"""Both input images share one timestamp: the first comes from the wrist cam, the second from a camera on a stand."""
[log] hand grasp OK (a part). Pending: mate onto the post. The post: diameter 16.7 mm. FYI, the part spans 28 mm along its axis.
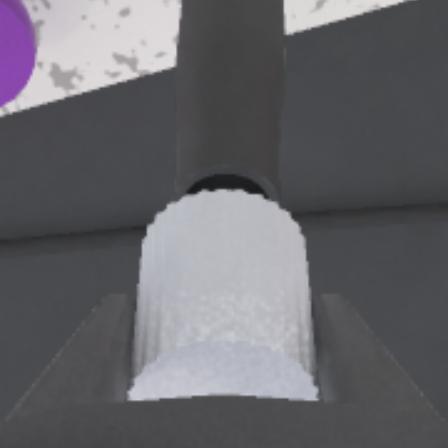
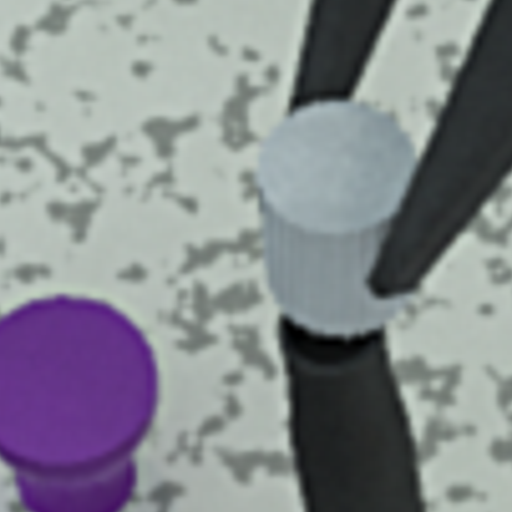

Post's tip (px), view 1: [226, 207]
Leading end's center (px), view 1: [223, 252]
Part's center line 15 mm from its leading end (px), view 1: [223, 328]
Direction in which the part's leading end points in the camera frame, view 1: [0.00, -0.66, 0.75]
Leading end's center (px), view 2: [342, 269]
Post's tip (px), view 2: [330, 326]
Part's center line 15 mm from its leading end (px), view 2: [339, 215]
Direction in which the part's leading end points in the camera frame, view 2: [0.09, 0.58, 0.81]
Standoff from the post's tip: 13.6 mm
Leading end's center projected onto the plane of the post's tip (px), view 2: [351, 316]
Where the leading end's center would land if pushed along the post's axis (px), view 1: [225, 189]

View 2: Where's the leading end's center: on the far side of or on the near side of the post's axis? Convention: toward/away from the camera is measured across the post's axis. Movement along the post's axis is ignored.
Far side

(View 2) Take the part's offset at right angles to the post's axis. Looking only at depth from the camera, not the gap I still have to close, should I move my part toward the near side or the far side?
Toward the near side.

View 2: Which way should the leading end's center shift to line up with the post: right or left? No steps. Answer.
Left

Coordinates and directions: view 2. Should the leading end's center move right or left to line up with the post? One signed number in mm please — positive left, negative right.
3.5

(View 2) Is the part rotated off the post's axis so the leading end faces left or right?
Left

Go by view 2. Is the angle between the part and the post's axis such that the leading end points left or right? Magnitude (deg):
Left, 4°

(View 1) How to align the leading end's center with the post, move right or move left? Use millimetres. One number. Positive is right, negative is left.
0.1

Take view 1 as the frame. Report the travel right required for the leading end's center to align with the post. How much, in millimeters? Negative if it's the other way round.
0.1
